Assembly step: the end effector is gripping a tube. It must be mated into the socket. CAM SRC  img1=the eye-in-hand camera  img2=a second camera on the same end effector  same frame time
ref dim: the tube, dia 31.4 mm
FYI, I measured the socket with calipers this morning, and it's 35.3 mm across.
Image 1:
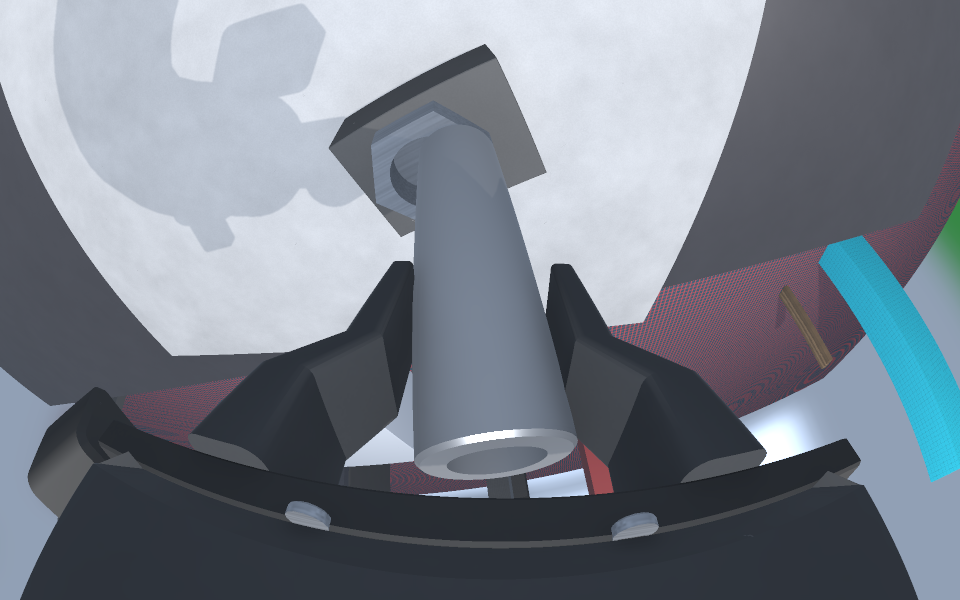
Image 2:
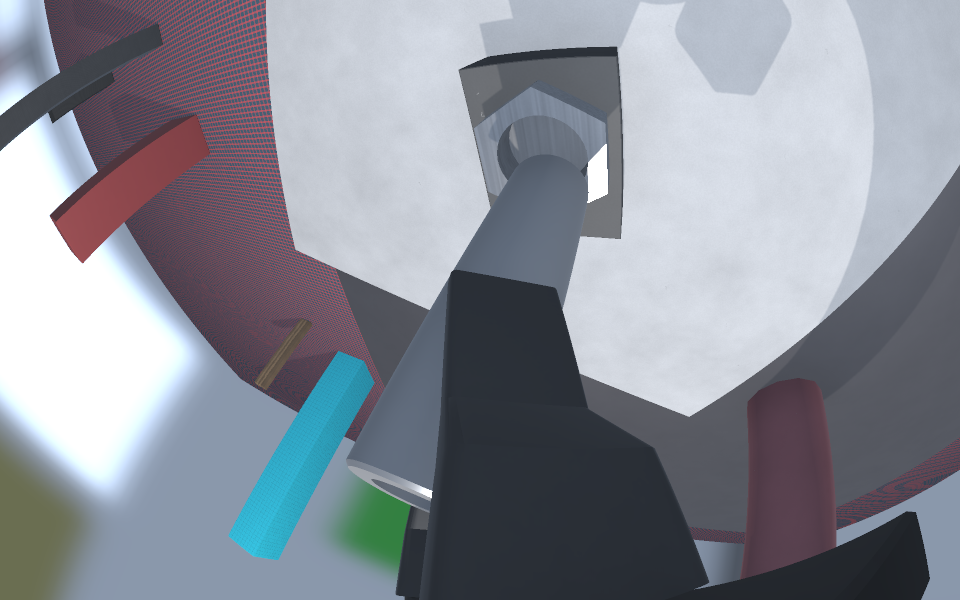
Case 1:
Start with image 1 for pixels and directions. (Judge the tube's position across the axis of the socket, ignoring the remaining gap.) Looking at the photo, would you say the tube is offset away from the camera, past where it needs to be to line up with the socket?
No
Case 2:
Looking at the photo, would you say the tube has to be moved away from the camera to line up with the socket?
Yes
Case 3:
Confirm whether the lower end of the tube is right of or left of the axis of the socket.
Right
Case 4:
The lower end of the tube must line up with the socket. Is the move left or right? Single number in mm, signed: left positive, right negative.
10.9
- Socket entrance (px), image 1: (431, 174)
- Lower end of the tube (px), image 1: (457, 159)
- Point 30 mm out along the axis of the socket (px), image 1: (432, 215)
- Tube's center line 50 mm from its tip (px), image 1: (467, 235)
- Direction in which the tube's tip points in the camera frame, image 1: [-0.11, -0.76, 0.65]
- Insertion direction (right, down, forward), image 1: [-0.11, -0.76, 0.65]
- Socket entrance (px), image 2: (541, 159)
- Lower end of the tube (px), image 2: (548, 191)
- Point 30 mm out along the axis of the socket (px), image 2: (522, 196)
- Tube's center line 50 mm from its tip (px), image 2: (515, 273)
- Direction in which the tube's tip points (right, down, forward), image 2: [0.34, -0.70, 0.63]
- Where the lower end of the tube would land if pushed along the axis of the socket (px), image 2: (549, 188)
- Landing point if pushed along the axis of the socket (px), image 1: (457, 157)
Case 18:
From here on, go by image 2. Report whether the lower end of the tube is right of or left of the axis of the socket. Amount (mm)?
Right, 7.6 mm
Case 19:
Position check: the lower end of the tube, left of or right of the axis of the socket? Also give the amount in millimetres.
Right, 7.6 mm
